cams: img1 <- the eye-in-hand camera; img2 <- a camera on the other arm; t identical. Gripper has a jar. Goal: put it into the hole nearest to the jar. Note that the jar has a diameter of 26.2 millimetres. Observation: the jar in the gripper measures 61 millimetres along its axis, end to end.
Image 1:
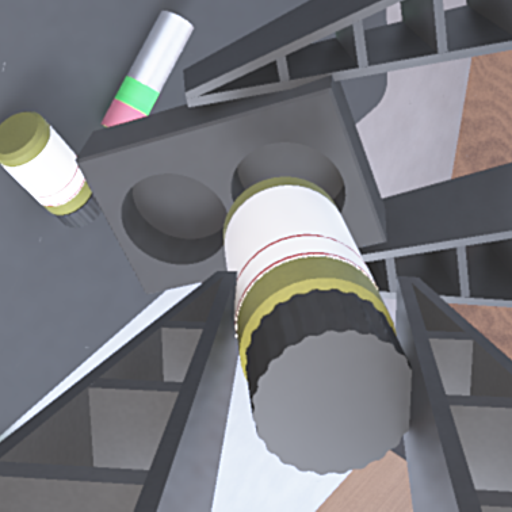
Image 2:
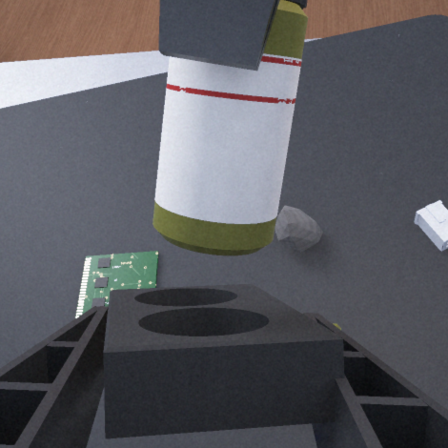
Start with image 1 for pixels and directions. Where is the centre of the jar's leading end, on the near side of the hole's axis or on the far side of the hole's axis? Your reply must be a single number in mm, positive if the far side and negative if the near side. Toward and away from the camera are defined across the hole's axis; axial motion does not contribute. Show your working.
Image 1: leading end at (281, 228), hole at (287, 192)
Image 2: leading end at (211, 237), hole at (203, 320)
Let g be the gap along the axis, d the offset away from image 1's camera, and s the offset to the right in image 1
s ≈ -0.3 mm
In image 1 it looks 8.1 mm out along the axis: 0.55 g + 0.83 d = 8.1
In image 2 it looks 17.5 mm out along the axis: 0.98 g + 0.07 d - 0.2 s = 17.5
Solving: g = 17.9 mm, d = -2.1 mm
=> -2.1
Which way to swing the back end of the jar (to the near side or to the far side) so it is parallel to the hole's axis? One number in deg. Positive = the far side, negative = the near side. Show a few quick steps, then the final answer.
Leading end at (281, 228)
50 mm back along its center line: (322, 360)
If it were straight, that would be at (254, 406)
The difference has a component of 47.3 px to the near side
At about 4.43 px/mm, that's 47.3 / 4.43 = 10.7 mm
Its back end leans asin(10.7 / 50) = 12° that way, so its leading end points to the far side
=> 12
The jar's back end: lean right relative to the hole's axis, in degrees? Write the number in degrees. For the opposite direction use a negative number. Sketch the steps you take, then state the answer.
Leading end at (281, 228)
50 mm back along its center line: (322, 360)
If it were straight, that would be at (254, 406)
The difference has a component of 59.5 px right
At about 6.16 px/mm, that's 59.5 / 6.16 = 9.7 mm
Its back end leans asin(9.7 / 50) = 11° that way, so its leading end points left
=> 11
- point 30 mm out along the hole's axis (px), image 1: (276, 270)
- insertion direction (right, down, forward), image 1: [0.13, -0.45, 0.88]
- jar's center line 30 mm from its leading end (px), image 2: (229, 98)
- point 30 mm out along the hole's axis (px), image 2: (199, 182)
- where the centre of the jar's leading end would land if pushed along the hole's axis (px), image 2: (213, 320)
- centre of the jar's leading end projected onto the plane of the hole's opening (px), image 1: (287, 184)
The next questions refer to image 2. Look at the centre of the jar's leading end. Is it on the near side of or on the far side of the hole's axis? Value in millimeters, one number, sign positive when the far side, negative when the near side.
-0.4
